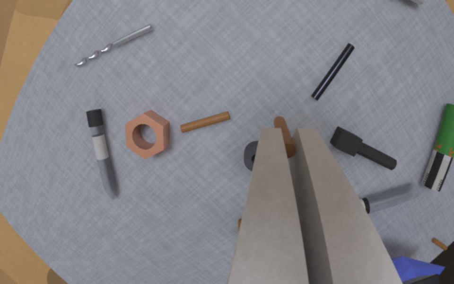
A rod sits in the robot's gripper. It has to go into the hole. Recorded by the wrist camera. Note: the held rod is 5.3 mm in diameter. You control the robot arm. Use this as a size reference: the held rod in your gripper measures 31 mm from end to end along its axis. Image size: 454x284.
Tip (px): (279, 121)
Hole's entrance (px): (257, 159)
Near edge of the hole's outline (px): (256, 154)
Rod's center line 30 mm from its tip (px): (287, 149)
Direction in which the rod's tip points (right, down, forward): [0.10, -0.38, 0.92]
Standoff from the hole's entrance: 31 mm
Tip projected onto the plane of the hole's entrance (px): (272, 110)
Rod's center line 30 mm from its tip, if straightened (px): (290, 140)
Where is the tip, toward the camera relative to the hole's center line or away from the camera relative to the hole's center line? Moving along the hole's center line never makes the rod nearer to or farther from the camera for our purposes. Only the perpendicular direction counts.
Toward
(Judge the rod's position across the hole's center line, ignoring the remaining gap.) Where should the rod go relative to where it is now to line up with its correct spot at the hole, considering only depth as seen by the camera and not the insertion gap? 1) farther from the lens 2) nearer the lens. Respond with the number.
1
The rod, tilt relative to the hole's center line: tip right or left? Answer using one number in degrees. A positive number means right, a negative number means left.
3
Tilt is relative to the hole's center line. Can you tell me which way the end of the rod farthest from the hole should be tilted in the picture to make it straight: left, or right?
Right
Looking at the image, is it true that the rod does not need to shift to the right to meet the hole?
Yes
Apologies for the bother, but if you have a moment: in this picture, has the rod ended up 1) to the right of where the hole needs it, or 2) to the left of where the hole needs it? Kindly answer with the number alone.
1
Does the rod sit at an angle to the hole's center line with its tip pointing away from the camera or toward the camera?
Toward
